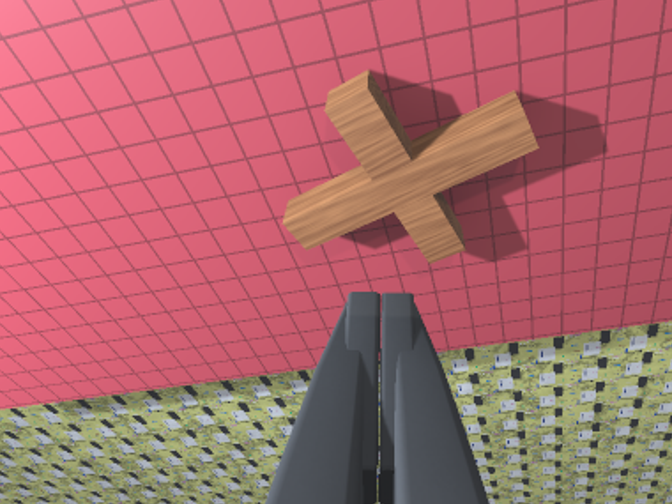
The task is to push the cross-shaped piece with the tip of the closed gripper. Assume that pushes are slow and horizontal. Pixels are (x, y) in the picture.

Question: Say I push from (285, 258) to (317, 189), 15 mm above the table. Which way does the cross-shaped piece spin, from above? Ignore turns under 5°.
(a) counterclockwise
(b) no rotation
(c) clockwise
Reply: c
